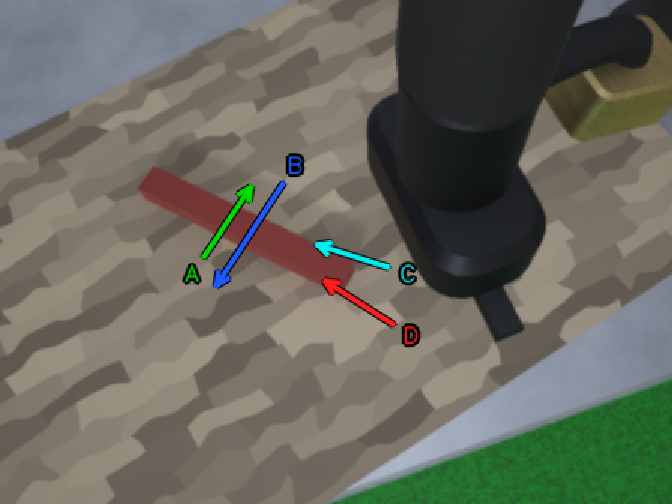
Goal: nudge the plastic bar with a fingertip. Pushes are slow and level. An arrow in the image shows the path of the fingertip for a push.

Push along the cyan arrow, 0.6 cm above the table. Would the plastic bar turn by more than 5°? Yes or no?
No
